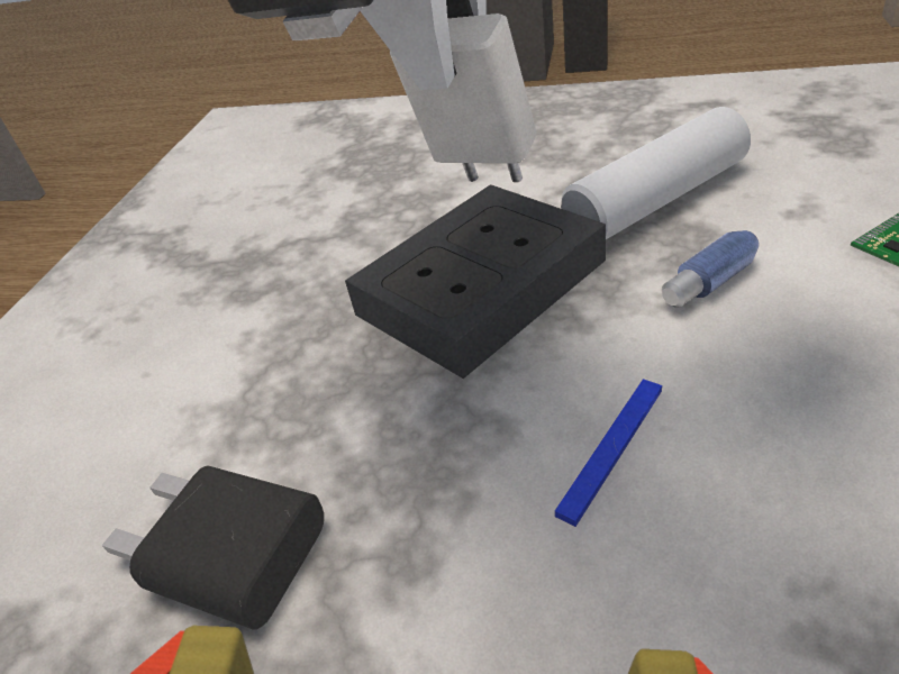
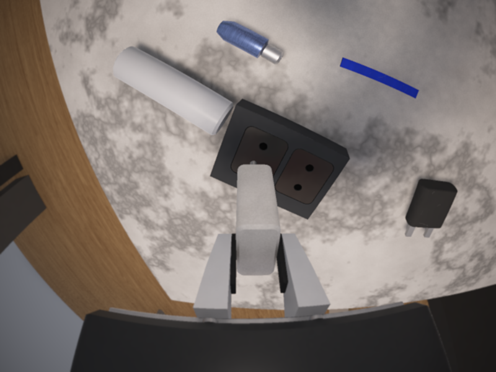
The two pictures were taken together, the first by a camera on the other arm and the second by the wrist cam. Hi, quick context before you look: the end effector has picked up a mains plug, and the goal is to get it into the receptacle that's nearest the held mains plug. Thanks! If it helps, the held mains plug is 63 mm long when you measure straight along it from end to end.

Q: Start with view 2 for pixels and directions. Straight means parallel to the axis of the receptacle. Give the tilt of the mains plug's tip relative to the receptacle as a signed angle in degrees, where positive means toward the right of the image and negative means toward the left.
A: -13.5°

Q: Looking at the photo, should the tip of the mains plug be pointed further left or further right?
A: It should be pointed further right.

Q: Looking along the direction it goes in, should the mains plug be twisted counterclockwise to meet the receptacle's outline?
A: No.

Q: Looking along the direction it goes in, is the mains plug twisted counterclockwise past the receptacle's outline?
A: Yes.

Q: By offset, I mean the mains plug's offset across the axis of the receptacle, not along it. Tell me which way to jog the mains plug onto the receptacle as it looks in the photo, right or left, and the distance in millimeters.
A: Left, 1.3 millimeters
